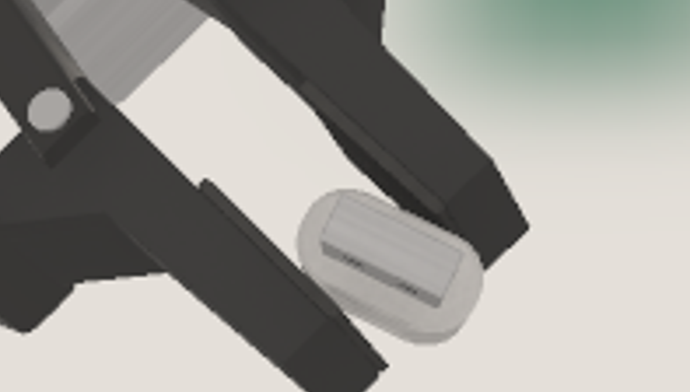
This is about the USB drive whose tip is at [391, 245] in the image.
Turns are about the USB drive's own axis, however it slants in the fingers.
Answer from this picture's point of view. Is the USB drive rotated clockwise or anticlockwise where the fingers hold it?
anticlockwise
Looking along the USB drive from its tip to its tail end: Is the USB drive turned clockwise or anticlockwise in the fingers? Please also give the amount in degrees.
19° anticlockwise
